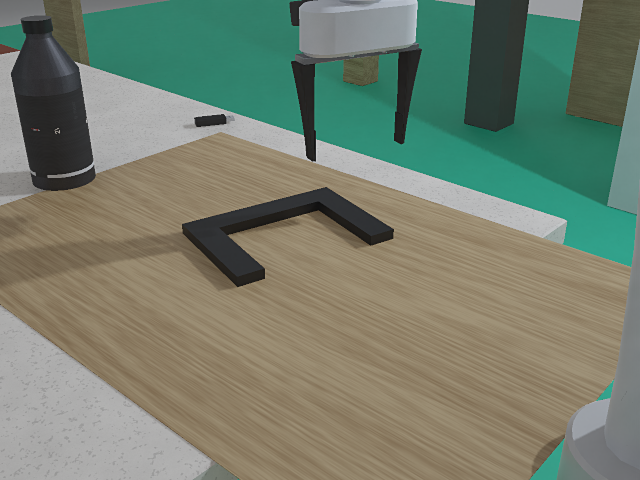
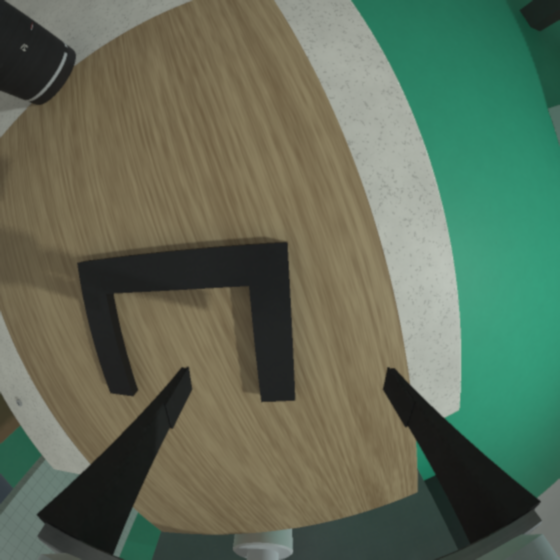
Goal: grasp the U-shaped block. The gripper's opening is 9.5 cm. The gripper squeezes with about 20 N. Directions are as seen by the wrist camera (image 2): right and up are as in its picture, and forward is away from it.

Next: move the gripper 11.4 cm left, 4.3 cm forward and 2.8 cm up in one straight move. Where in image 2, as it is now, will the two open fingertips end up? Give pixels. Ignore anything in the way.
[75, 305] and [182, 312]

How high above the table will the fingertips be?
2.3 cm

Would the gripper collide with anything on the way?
No.
